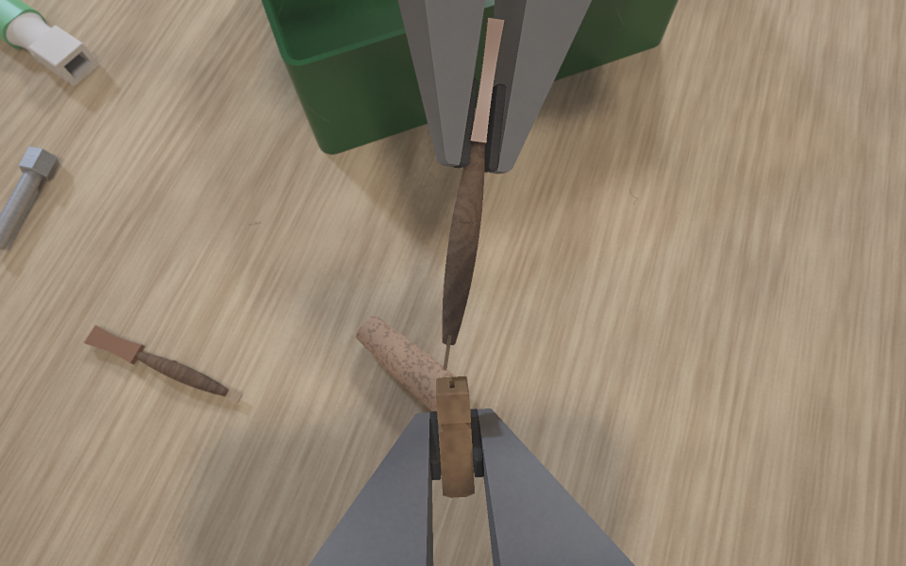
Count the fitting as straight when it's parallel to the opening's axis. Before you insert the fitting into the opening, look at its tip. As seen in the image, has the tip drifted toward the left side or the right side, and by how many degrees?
The left side, 11 degrees
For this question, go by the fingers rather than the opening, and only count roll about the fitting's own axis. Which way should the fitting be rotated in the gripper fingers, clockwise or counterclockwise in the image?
Counterclockwise
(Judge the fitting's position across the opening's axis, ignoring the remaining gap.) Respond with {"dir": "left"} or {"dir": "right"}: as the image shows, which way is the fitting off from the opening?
{"dir": "left"}
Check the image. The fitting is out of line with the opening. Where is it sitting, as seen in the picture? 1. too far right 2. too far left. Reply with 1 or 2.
2
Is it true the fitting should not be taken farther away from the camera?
Yes
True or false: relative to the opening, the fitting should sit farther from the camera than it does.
False
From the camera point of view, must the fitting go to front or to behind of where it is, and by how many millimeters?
To front, 4 mm
